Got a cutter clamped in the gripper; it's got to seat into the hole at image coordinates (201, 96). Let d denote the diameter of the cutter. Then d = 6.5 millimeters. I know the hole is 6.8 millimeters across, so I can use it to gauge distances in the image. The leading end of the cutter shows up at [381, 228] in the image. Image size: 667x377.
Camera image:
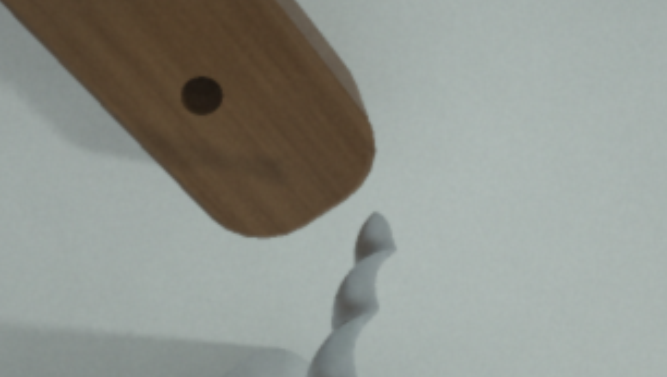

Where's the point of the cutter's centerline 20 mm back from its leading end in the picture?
[359, 298]

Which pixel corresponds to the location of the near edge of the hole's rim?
[198, 76]

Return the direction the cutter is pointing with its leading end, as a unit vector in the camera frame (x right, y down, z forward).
[0.21, -0.63, 0.75]

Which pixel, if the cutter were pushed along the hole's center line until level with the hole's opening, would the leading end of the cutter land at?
[371, 193]

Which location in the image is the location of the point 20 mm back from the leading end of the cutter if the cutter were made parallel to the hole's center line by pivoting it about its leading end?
[403, 304]

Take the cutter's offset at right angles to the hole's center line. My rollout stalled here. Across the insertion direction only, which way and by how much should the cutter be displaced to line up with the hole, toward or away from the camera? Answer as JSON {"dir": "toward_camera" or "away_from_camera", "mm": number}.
{"dir": "toward_camera", "mm": 22.4}

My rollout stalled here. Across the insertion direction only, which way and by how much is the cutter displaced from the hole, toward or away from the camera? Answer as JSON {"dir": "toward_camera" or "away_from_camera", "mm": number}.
{"dir": "away_from_camera", "mm": 22.4}

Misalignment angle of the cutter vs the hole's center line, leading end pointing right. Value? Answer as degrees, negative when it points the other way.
+18

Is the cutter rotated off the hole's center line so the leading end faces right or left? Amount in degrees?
Right, 18°

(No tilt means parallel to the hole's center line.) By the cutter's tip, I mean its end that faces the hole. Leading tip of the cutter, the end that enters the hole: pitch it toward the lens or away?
Toward the lens

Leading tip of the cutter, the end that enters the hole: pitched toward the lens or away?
Away
